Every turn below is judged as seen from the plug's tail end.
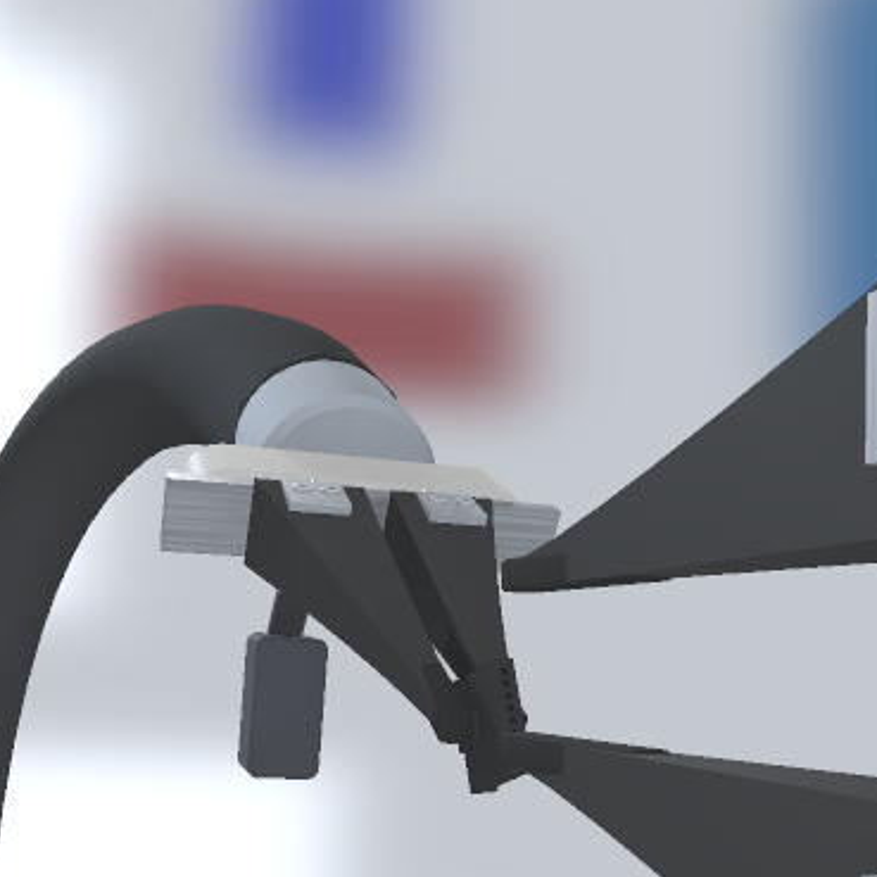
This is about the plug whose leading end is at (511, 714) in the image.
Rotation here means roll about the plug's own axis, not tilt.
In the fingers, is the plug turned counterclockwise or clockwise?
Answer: Clockwise
